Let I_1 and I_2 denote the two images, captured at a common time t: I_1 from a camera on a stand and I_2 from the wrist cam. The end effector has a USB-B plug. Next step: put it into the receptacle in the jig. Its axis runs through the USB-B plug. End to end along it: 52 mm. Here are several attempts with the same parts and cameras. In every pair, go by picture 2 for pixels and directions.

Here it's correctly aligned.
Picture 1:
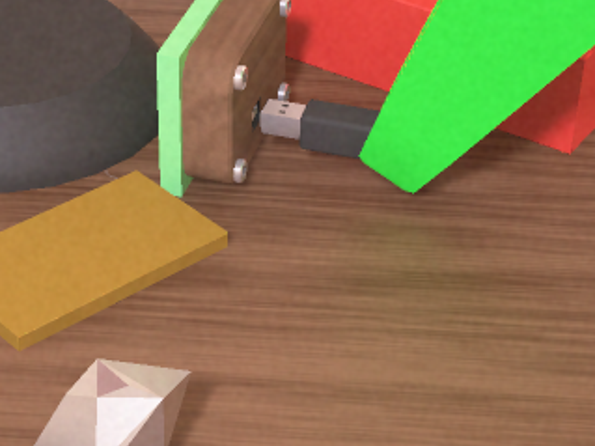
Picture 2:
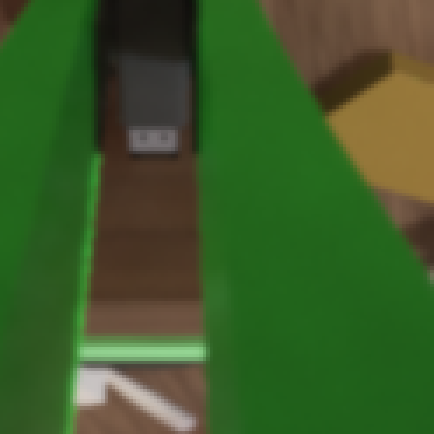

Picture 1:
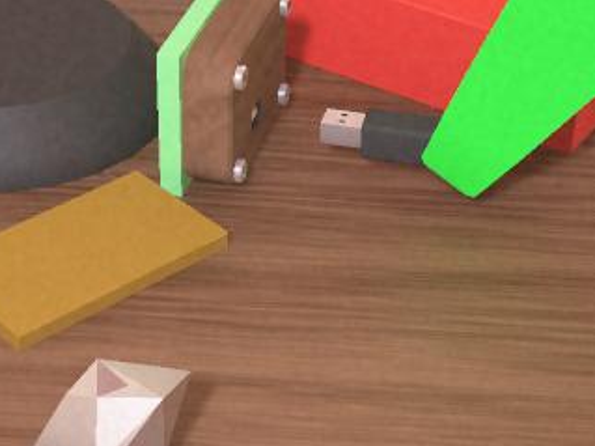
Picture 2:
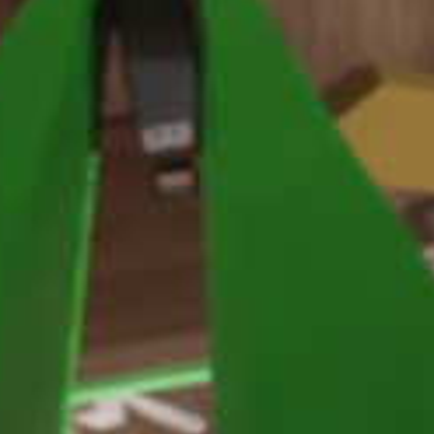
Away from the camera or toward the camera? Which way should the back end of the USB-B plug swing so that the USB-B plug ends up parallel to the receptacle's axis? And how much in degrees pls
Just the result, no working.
away, 1 deg

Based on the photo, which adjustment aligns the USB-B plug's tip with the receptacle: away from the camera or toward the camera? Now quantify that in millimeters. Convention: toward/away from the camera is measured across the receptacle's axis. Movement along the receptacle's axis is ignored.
toward, 1 mm

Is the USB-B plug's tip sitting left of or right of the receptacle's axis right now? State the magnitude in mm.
left, 2 mm

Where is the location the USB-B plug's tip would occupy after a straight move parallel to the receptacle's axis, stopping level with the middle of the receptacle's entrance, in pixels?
(167, 174)
